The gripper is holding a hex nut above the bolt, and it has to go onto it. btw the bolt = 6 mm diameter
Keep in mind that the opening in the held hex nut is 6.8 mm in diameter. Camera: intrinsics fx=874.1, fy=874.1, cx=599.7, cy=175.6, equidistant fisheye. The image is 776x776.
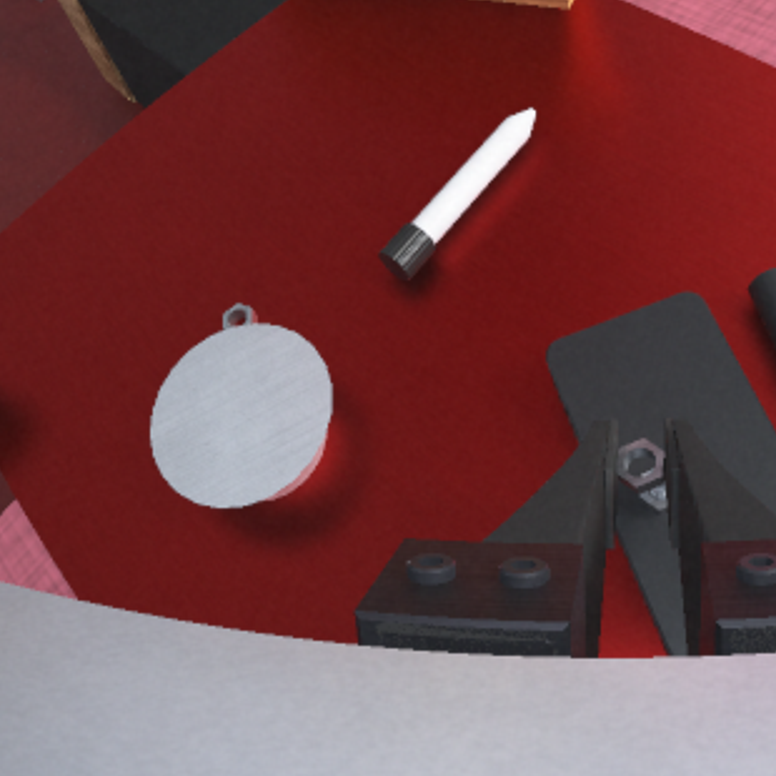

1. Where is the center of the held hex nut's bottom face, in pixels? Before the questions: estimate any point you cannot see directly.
[642, 470]
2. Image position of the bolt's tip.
[661, 476]
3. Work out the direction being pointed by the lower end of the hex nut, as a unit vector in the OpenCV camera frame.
[0.15, 0.64, 0.75]
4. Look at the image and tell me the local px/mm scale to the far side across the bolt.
4.2
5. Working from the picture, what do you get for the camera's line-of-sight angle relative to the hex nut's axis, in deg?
22 deg
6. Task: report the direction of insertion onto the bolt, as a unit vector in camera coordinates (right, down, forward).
[0.09, 0.64, 0.76]
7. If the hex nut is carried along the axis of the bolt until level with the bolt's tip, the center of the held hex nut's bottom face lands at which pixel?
[644, 478]
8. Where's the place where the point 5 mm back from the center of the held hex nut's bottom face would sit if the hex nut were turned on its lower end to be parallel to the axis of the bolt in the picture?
[641, 462]
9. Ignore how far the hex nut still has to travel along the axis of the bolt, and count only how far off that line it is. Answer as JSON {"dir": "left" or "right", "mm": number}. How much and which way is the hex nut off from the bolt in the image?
{"dir": "left", "mm": 3.7}
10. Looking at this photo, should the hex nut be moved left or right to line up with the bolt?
It should be moved right.
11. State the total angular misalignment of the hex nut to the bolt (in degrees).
3 deg
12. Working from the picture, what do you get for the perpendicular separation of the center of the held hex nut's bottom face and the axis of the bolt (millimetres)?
3.7 mm
